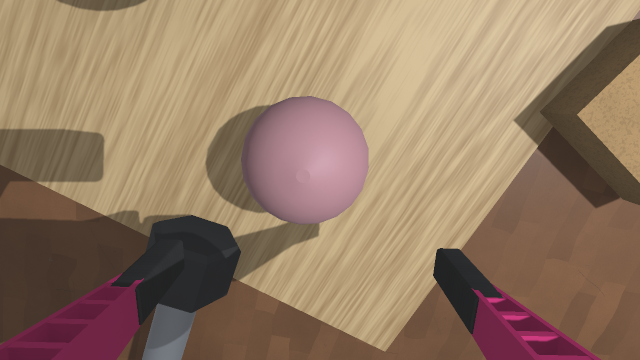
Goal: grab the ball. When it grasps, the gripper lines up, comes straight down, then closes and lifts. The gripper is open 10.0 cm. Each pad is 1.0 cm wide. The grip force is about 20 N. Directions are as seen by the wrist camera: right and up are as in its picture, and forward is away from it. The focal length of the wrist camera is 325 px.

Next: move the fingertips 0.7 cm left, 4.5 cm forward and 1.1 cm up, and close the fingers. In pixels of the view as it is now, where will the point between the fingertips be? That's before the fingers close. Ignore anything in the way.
(299, 218)

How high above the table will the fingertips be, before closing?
3.9 cm

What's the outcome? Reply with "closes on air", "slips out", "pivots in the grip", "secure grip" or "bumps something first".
slips out

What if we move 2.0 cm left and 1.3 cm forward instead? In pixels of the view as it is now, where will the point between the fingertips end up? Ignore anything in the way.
(266, 251)

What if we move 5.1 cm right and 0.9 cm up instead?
(437, 236)
